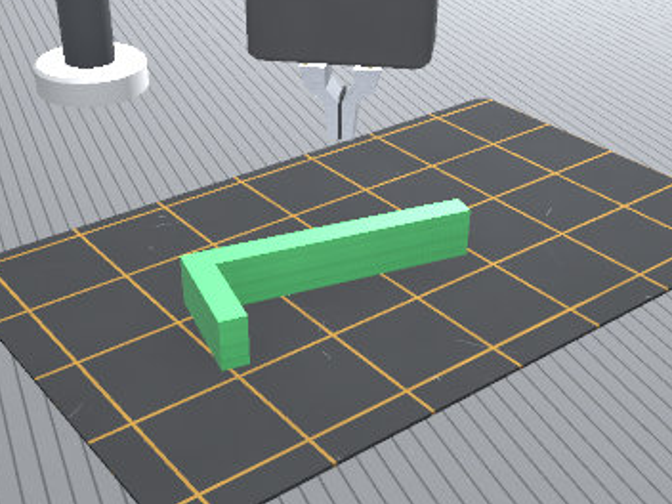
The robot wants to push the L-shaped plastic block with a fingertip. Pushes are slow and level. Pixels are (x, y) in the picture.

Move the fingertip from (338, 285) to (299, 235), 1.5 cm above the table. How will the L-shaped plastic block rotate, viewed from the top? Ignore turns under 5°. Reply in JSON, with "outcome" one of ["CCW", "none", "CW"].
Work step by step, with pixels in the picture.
In the picture, it goes mostly up.
The center of mass is at (305, 268).
The push's line passes right of the center of mass.
Pushing up, right of the center of mass, turns it counterclockwise.
Answer: {"outcome": "CCW"}
